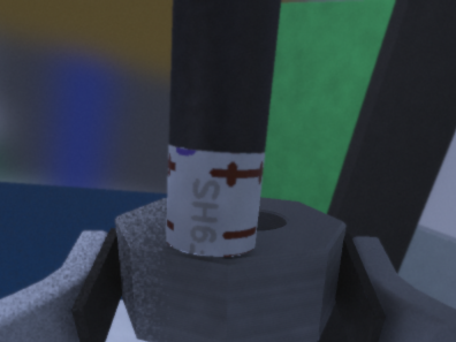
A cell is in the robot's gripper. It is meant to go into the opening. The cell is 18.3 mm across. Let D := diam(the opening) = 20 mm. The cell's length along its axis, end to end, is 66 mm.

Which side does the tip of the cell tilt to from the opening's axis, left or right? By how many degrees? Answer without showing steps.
3° left

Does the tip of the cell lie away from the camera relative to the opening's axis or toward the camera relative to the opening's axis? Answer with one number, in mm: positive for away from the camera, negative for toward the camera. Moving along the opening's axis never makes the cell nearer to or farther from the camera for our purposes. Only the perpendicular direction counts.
-22

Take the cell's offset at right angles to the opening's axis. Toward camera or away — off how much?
22 mm toward the camera.

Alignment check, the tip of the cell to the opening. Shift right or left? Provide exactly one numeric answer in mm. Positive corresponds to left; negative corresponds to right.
-8

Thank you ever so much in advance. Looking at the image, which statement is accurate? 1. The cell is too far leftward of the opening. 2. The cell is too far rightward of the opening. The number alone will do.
1

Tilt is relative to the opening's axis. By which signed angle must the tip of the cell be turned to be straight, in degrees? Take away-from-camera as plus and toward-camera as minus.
+2°

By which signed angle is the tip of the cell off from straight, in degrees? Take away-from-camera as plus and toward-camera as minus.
-2°

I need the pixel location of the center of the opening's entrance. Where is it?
(246, 218)

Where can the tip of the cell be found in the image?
(210, 243)

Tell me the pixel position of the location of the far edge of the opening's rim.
(245, 208)

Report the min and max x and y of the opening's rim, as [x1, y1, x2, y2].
[207, 208, 286, 230]

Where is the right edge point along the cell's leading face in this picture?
(254, 246)

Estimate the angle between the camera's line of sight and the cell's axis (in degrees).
73

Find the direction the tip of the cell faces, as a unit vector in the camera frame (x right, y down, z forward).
[-0.08, 0.93, 0.37]

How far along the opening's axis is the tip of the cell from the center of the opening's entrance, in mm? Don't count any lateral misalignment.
1 mm

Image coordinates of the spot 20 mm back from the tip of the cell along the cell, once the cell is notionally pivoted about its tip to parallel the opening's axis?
(211, 142)

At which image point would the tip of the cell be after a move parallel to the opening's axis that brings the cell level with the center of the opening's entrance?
(210, 246)

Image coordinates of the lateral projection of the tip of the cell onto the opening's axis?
(247, 215)
